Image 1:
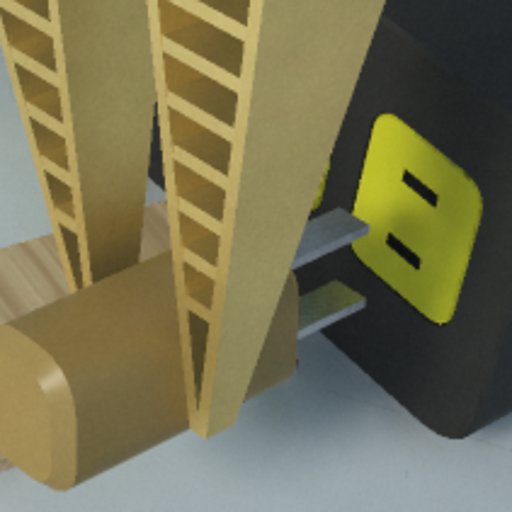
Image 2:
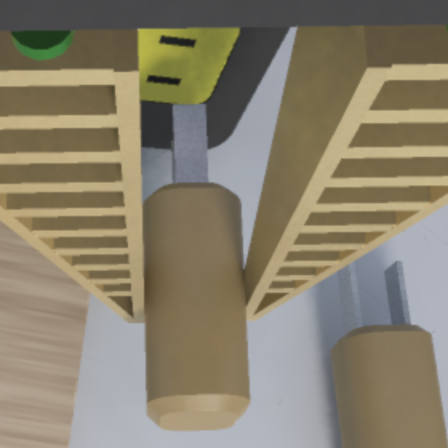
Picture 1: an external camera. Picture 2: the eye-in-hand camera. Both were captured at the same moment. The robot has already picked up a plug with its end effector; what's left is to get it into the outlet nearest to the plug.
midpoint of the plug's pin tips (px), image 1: (354, 256)
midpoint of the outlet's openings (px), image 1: (411, 220)
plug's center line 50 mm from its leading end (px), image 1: (87, 382)
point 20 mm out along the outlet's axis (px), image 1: (314, 266)
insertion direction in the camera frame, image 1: [0.79, -0.31, 0.52]
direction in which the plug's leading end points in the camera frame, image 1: [0.79, -0.31, 0.52]
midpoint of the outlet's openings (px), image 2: (170, 61)
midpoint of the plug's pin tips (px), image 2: (187, 123)
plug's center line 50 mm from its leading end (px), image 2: (195, 361)
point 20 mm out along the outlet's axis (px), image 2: (173, 149)
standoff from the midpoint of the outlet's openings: 15 mm
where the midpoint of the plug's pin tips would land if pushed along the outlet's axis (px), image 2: (185, 57)
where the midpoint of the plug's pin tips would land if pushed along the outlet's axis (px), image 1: (426, 221)

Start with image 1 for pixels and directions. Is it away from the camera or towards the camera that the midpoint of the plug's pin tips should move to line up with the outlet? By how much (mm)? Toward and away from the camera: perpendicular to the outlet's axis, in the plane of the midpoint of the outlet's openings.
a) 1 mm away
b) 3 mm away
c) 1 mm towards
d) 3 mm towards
b

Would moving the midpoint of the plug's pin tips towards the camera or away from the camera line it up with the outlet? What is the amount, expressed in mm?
away, 3 mm

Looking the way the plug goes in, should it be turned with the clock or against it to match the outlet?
With it

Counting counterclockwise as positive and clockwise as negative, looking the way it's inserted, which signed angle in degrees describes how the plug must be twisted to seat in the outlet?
-12°

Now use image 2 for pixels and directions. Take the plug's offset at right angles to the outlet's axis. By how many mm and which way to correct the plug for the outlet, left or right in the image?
3 mm left
